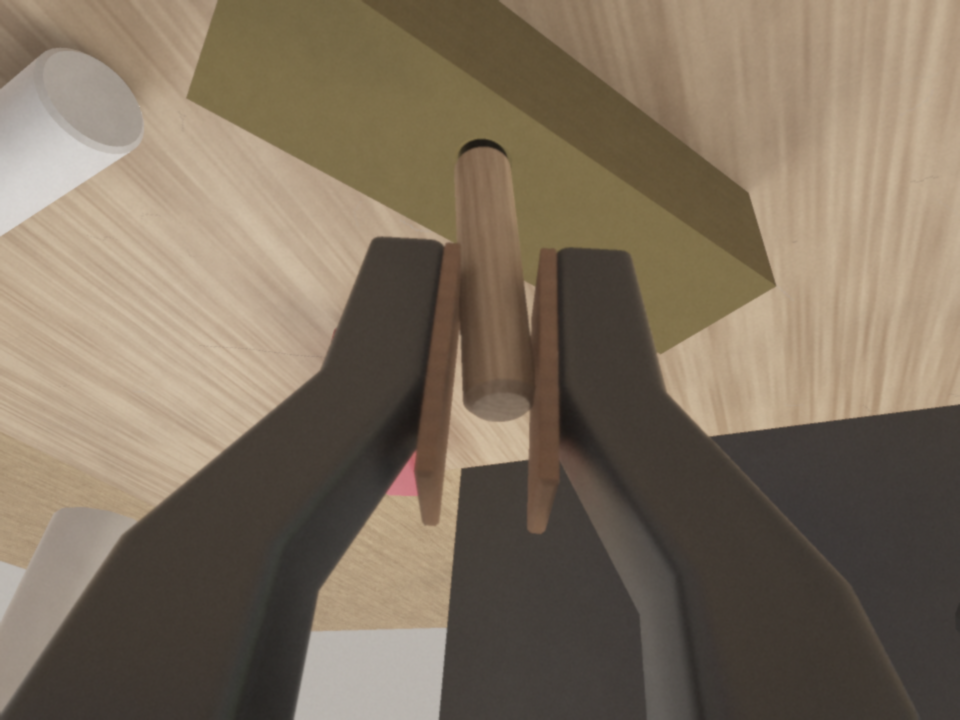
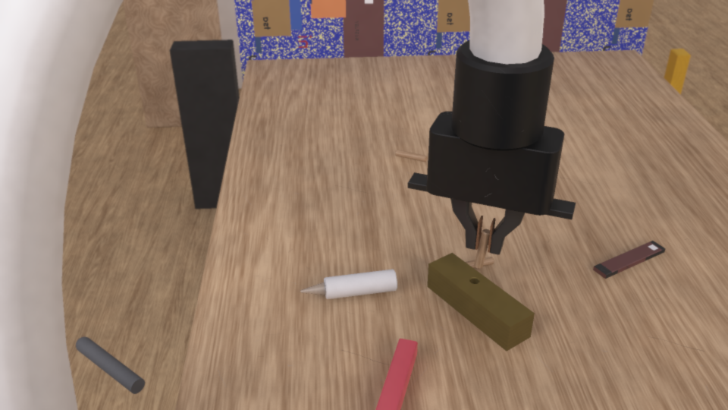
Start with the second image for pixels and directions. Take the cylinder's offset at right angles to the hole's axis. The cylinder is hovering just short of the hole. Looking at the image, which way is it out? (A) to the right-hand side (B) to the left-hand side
A
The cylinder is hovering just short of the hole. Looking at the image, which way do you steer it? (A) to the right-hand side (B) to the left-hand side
B
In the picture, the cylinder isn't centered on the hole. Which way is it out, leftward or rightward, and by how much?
Rightward, 1.6 mm
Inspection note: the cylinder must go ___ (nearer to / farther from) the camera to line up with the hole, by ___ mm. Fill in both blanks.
Nearer to, 6.9 mm
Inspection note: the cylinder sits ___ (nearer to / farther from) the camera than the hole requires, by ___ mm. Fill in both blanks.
Farther from, 6.9 mm
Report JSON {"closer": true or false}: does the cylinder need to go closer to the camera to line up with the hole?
{"closer": true}
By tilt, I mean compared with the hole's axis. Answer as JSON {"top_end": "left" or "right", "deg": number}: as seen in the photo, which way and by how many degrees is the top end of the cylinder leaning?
{"top_end": "right", "deg": 6}
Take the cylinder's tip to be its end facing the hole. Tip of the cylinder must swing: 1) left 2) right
2
